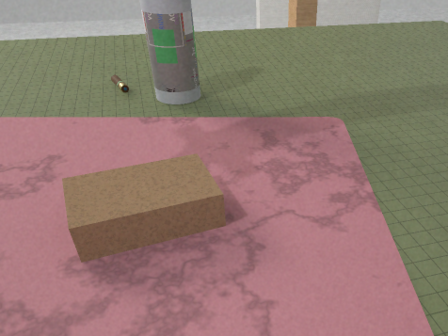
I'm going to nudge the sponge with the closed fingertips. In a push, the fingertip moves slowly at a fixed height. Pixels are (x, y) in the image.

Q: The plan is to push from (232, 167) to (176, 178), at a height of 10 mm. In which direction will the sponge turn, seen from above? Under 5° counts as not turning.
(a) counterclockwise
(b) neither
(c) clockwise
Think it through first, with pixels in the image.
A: In the image, it goes mostly left.
The center of mass is at (145, 202). Projected to the push's height, it's at (146, 208).
The push's line passes above the center of mass.
Pushing left, above the center of mass, turns it counterclockwise.
Answer: a
